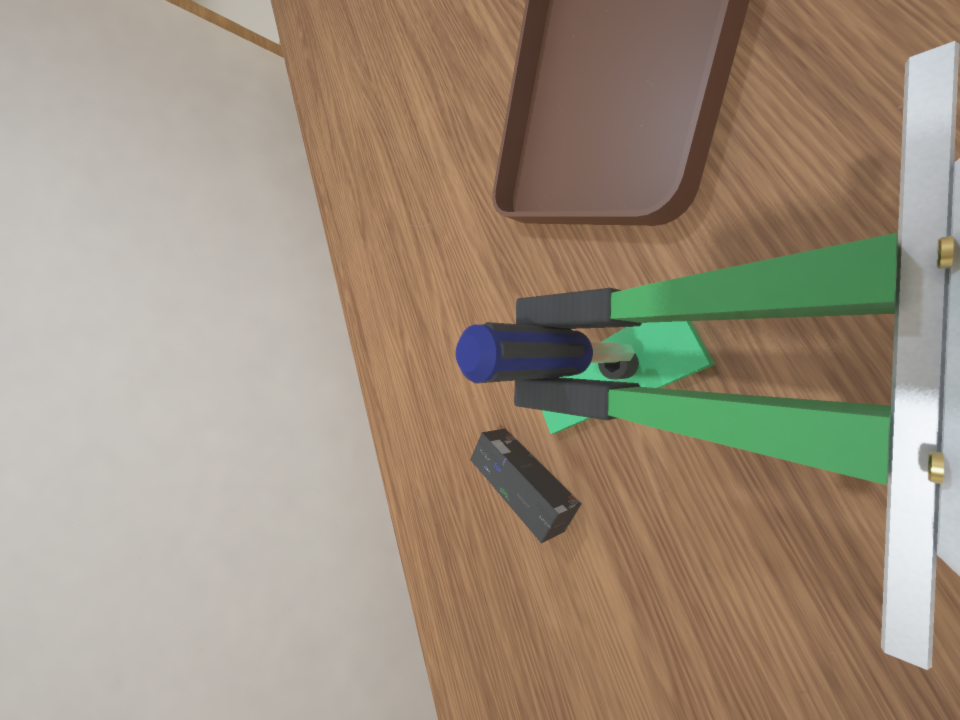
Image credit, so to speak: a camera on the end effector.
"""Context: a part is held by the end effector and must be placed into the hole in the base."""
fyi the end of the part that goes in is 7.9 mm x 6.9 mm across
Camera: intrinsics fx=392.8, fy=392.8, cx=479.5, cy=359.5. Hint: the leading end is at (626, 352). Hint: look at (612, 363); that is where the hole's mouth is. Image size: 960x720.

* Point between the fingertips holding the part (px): (533, 352)
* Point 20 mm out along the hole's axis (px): (587, 363)
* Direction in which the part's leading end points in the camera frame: [0.73, -0.02, 0.68]
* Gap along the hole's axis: 5 mm
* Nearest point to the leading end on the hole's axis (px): (606, 363)
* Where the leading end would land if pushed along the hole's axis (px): (632, 352)

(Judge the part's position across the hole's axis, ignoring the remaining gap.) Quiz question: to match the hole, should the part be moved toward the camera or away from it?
Away from it

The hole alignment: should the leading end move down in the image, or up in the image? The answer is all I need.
Down

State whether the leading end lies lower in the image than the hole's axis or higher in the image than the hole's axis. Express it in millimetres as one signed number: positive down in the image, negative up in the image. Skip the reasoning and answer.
-5

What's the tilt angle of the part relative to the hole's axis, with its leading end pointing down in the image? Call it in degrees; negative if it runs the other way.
-1
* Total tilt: 1°
